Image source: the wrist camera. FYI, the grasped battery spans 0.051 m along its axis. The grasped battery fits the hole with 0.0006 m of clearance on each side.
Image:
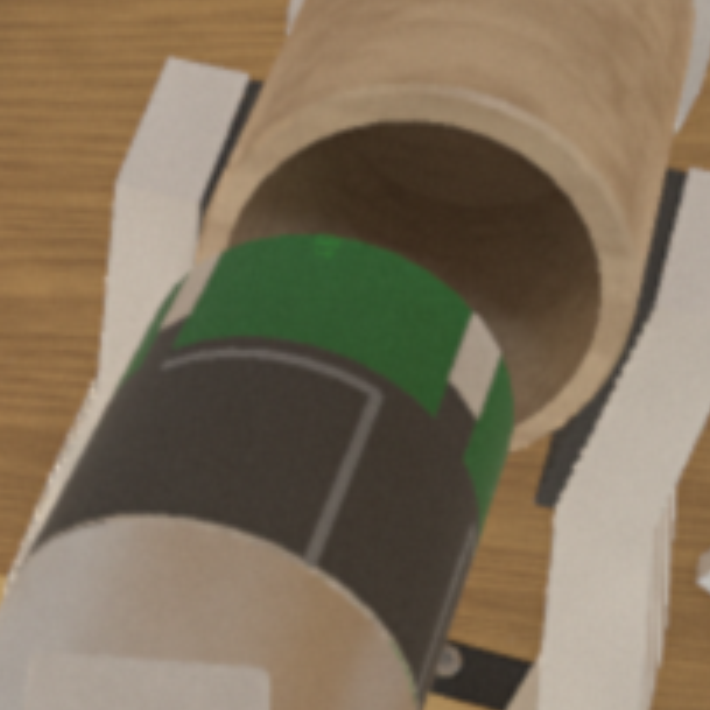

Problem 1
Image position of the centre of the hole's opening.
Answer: [403, 303]
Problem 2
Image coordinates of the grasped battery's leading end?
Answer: [322, 403]
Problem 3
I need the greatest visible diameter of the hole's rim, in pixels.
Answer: 379 px
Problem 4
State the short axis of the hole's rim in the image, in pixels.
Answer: 329 px
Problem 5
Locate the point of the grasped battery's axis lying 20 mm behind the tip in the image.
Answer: [232, 613]
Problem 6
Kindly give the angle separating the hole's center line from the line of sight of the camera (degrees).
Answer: 37 degrees
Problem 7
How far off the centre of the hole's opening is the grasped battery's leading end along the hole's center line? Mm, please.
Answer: 12.0 mm
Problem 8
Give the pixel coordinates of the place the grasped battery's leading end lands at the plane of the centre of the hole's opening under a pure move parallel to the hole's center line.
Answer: [361, 293]
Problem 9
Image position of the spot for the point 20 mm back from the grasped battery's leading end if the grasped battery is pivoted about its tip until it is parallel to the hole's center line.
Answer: [245, 616]
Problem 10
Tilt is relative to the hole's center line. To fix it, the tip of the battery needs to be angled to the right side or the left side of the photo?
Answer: It needs to be angled to the left side.
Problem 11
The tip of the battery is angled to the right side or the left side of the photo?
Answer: It is angled to the right side.
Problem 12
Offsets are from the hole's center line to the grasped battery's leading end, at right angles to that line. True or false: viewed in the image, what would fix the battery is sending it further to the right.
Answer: True
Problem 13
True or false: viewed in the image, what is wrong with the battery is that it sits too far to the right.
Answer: False
